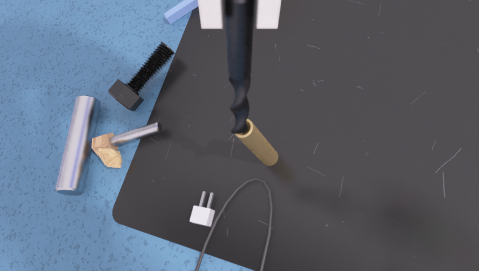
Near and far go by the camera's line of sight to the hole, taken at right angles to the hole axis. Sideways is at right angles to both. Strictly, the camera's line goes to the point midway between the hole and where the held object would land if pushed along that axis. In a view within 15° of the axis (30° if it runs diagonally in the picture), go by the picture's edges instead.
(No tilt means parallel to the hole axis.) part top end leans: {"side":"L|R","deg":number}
{"side":"R","deg":19}
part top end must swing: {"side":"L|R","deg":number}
{"side":"L","deg":19}
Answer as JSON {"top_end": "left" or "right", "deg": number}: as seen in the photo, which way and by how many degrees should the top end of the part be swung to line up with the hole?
{"top_end": "left", "deg": 19}
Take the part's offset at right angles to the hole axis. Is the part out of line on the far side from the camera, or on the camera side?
On the camera side, 11.0 mm.
